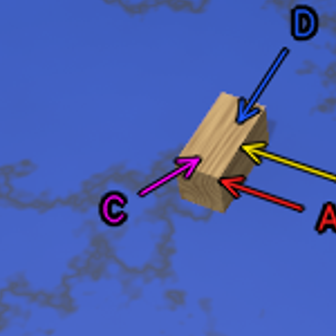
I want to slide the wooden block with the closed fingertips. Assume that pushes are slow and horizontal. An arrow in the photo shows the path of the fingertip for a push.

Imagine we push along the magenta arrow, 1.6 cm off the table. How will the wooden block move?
It slides along with almost no turn.

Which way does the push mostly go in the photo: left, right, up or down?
right

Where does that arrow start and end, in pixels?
From (141, 193) to (197, 159)
